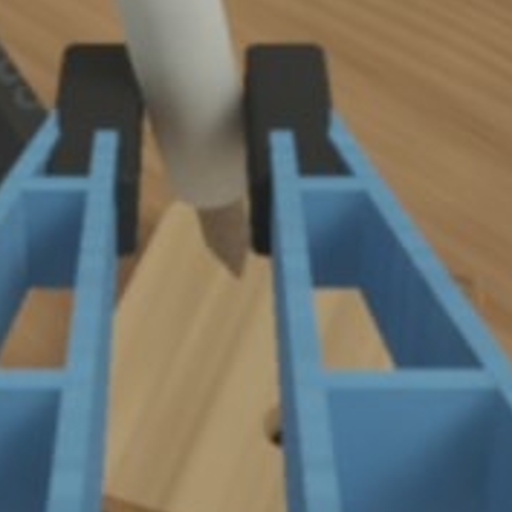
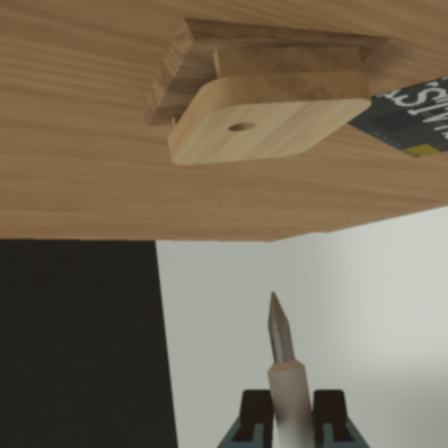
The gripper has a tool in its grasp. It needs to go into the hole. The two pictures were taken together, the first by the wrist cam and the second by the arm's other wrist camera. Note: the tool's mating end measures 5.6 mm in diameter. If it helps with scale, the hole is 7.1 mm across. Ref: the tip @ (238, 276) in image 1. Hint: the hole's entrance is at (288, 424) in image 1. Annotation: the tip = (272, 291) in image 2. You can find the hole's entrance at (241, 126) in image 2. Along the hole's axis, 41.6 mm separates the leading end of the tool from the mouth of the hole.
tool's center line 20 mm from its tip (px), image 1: (211, 171)
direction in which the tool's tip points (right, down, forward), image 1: [0.17, 0.67, 0.72]
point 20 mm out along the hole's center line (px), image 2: (255, 207)
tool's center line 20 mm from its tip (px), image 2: (285, 368)
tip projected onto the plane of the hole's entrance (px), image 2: (243, 122)
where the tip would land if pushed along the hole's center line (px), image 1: (283, 450)
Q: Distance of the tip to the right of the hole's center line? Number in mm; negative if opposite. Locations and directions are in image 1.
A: -1.5
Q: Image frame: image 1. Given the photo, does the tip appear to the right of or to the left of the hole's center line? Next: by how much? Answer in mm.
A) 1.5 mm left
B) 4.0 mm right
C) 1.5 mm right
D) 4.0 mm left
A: A
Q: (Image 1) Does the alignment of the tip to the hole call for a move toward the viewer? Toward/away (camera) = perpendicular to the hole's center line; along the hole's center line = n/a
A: no
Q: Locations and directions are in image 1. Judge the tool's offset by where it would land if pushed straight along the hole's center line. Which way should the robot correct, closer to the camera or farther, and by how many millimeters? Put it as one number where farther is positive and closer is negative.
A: +3.6 mm
